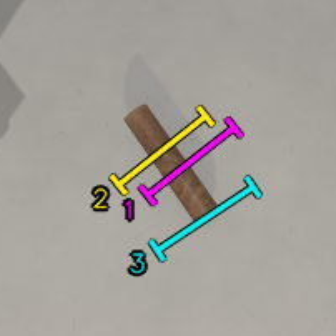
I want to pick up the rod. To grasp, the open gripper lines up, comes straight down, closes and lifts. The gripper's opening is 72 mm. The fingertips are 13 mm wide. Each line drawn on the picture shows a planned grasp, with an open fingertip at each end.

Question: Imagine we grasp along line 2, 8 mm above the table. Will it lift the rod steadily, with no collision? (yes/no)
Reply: yes
